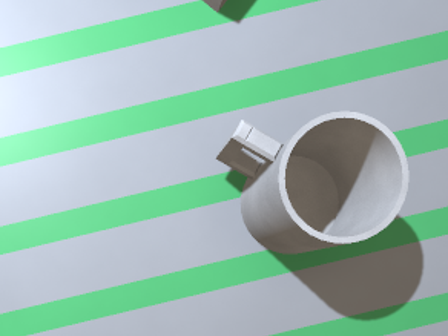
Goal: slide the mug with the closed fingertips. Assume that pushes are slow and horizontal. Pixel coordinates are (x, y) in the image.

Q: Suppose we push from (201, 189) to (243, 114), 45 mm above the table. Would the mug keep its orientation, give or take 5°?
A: No.
